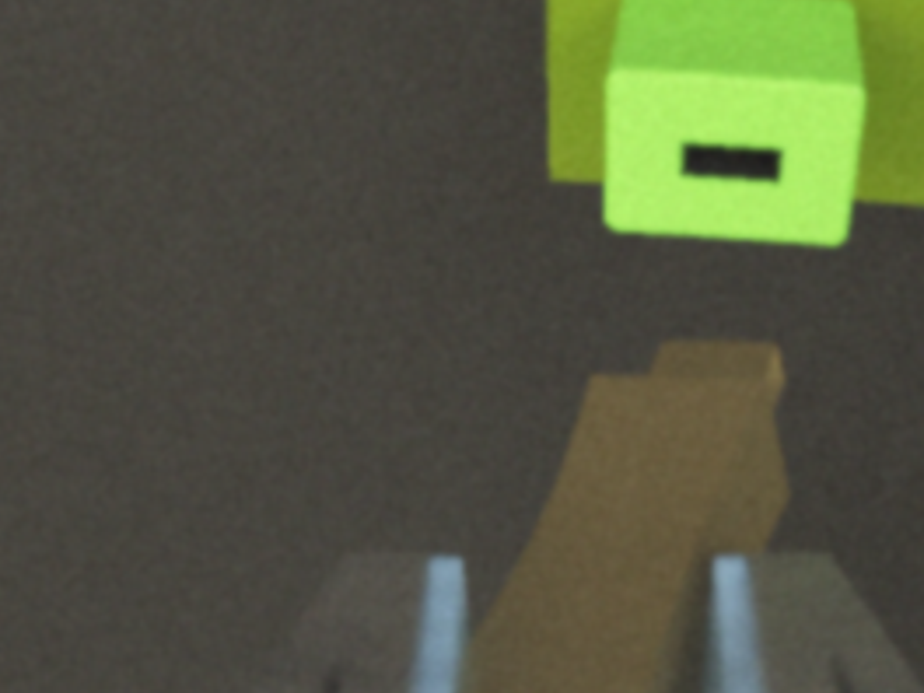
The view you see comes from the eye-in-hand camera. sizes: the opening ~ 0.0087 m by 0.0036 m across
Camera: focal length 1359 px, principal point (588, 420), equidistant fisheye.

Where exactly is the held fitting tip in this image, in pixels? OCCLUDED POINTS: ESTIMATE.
(724, 357)

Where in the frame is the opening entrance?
(731, 162)

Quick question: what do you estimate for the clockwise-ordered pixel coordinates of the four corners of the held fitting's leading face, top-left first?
(663, 339), (778, 341), (785, 374), (672, 372)

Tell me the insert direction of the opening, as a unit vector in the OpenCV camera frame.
[0.10, -0.68, 0.72]

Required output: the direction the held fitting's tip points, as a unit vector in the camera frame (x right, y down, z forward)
[0.32, -0.67, 0.67]

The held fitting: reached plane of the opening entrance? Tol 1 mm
no

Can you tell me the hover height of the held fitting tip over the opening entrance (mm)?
30.5

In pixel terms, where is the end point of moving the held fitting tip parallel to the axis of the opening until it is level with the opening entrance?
(732, 119)

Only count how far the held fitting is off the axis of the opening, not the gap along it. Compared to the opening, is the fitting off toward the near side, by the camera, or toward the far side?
Toward the near side, 4.3 mm.

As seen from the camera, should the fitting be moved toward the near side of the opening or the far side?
far

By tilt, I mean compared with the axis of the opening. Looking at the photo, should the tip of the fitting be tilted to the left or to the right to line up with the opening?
To the left.

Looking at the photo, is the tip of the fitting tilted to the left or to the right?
To the right.

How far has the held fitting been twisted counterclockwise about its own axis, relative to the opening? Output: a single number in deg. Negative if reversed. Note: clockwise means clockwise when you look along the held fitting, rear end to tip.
+14.8

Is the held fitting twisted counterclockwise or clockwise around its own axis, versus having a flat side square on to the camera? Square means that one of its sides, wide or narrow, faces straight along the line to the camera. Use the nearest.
counterclockwise
